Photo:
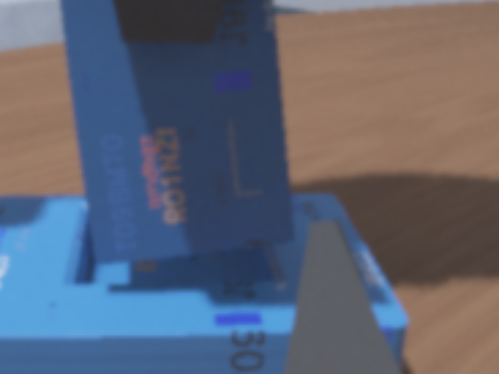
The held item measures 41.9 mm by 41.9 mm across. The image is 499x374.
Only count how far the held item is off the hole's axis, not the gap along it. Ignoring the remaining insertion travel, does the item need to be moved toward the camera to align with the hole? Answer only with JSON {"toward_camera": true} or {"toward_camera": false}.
{"toward_camera": false}

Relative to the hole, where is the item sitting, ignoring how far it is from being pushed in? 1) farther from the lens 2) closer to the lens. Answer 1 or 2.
2

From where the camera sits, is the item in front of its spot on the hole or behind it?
in front

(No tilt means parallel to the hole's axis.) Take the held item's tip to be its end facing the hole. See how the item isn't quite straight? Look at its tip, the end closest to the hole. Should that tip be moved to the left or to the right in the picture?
Left

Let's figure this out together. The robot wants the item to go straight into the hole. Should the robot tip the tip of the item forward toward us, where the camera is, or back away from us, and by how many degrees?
Back away from us, 8 degrees.

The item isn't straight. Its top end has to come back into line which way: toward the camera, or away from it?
toward

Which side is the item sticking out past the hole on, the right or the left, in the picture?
right

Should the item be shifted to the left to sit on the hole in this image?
Yes

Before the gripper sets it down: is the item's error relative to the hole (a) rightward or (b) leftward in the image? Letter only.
a
